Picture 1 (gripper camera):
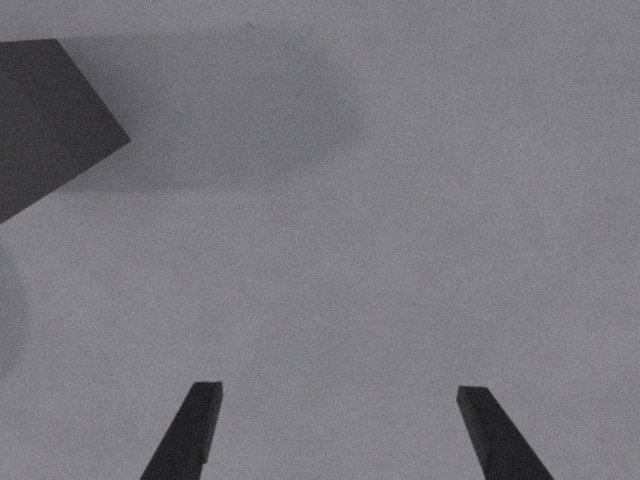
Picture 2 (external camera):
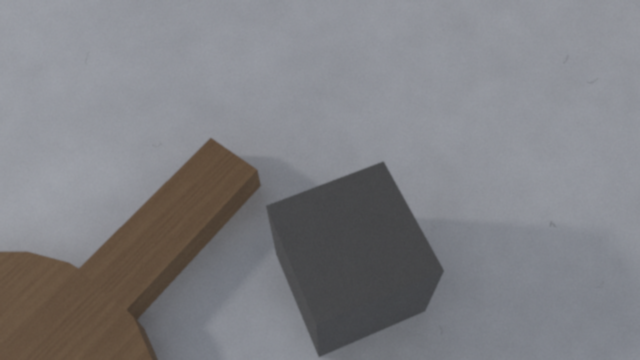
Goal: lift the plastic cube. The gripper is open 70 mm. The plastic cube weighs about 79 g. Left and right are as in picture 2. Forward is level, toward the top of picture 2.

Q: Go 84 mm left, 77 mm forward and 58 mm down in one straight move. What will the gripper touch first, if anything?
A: The plastic cube
